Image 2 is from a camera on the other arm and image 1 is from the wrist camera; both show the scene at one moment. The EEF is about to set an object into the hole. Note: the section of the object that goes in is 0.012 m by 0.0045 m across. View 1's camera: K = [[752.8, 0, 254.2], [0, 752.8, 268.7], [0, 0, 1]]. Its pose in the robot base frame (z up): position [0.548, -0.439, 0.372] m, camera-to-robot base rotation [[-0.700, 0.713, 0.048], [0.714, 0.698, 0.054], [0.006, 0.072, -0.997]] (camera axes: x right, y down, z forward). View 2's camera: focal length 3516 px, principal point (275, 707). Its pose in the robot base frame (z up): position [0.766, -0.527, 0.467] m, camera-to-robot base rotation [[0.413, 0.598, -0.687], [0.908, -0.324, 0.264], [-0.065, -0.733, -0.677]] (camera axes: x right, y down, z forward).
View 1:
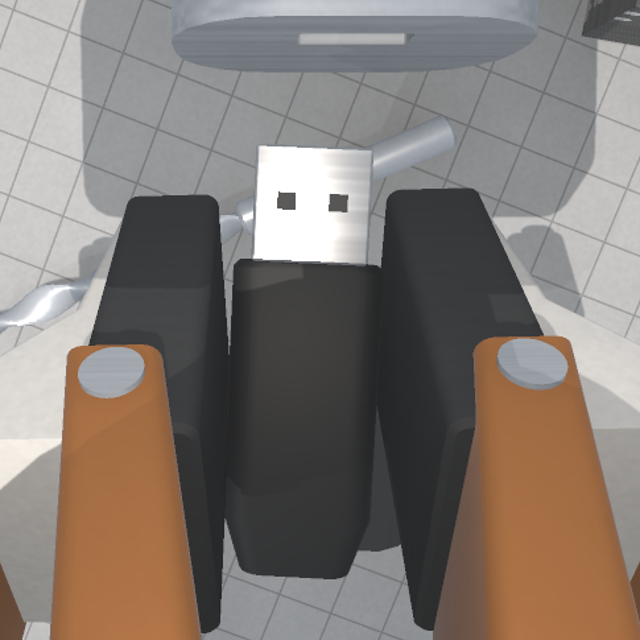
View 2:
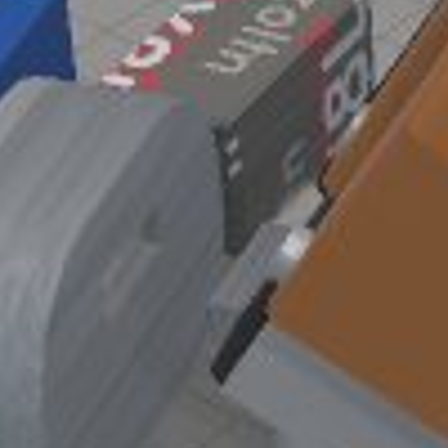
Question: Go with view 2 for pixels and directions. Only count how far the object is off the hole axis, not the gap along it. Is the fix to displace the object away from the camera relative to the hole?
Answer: Yes
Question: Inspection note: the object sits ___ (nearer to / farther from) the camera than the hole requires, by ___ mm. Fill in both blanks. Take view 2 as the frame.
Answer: Nearer to, 6.0 mm
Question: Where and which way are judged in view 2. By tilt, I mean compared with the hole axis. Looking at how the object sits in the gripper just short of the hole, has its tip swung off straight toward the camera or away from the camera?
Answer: Its tip has swung 2.7° away from the camera.
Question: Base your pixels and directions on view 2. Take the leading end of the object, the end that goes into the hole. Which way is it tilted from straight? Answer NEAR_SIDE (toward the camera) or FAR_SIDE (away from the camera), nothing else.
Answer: FAR_SIDE
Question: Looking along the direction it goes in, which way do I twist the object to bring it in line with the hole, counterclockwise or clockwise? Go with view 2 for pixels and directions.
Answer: Twist it 1.6° clockwise.
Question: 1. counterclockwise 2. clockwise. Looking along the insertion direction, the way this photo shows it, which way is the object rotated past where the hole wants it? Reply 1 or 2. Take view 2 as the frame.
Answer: 1
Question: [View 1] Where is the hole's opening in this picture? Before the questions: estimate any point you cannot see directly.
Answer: (354, 39)
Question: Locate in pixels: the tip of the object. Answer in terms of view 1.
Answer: (314, 148)
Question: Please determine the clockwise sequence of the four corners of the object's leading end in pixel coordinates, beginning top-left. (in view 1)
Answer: (256, 143), (374, 148), (368, 152), (257, 147)
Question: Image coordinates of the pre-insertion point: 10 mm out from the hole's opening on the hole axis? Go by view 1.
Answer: (353, 132)
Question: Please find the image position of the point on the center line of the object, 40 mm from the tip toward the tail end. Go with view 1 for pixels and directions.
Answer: (295, 522)
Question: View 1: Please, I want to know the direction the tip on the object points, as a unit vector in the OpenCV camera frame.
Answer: [0.05, -1.00, -0.05]
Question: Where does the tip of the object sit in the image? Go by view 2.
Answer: (237, 281)
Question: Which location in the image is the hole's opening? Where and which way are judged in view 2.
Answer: (132, 264)
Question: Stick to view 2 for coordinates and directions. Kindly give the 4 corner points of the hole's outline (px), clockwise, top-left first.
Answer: (156, 202), (161, 247), (107, 327), (102, 282)
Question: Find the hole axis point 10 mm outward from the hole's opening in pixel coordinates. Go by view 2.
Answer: (238, 282)
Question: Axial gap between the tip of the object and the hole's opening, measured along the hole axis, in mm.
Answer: 12.1 mm
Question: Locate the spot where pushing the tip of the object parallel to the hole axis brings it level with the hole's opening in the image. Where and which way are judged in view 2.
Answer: (107, 258)
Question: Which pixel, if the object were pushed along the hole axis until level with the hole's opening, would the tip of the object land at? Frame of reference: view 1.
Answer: (314, 30)
